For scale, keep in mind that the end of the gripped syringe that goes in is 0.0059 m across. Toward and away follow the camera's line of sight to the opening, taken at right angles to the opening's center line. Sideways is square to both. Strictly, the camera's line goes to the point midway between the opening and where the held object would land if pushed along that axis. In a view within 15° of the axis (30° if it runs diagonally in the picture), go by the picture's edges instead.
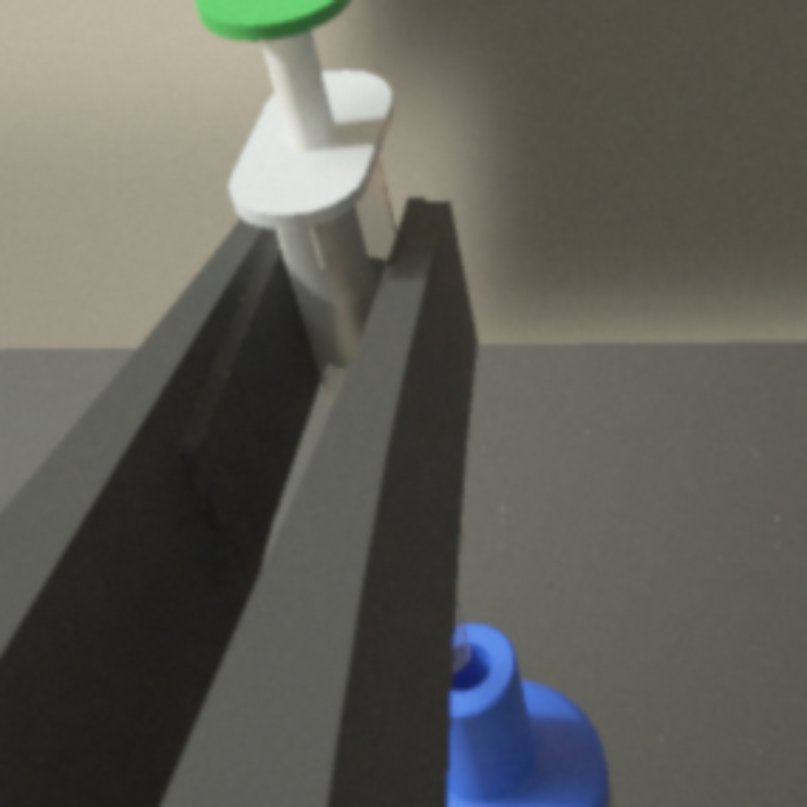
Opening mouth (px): [464, 667]
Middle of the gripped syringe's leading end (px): [449, 655]
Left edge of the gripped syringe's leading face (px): [429, 662]
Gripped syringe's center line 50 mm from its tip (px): [369, 350]
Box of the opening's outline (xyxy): [437, 643, 492, 692]
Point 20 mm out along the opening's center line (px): [439, 566]
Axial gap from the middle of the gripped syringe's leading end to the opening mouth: 8 mm
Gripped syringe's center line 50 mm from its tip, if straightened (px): [369, 351]
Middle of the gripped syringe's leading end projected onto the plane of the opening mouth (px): [459, 692]
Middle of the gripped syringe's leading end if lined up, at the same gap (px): [455, 630]
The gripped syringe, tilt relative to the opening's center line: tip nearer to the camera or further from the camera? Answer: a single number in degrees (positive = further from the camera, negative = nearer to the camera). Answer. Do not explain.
0.0
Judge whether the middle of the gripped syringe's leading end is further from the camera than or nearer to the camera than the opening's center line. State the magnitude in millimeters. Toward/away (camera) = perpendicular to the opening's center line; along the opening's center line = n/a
Nearer, 3 mm
